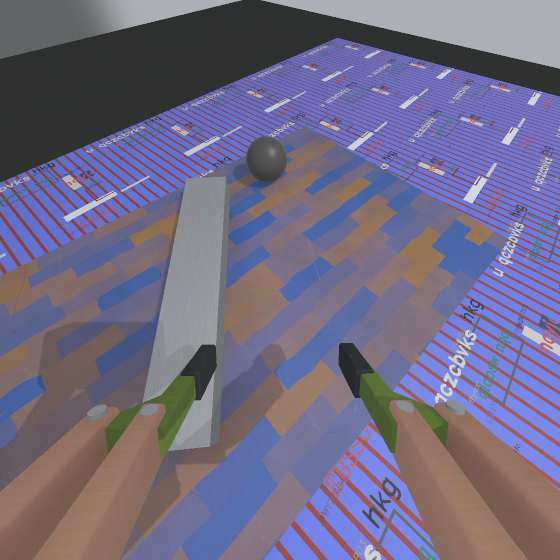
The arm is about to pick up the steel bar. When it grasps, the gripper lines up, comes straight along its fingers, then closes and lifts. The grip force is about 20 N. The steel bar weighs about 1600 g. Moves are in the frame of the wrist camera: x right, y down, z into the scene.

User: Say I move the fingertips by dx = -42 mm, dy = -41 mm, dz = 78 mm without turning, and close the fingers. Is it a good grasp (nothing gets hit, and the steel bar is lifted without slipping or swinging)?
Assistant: No.

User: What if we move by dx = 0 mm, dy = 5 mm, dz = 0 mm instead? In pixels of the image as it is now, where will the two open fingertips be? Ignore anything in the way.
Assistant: (215, 365) and (337, 363)

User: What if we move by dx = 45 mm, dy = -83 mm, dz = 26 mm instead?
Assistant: (301, 206) and (399, 205)

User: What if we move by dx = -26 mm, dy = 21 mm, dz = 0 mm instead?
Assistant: (165, 398) and (287, 397)

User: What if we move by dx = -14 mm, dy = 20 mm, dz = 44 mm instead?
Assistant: (214, 362) and (302, 361)

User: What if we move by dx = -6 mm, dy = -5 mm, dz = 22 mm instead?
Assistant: (216, 335) and (318, 334)

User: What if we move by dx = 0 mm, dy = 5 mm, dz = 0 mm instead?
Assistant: (216, 366) and (338, 365)

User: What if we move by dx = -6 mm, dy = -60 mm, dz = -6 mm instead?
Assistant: (199, 232) and (329, 231)

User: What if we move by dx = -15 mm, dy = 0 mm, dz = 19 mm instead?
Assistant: (200, 344) and (304, 343)
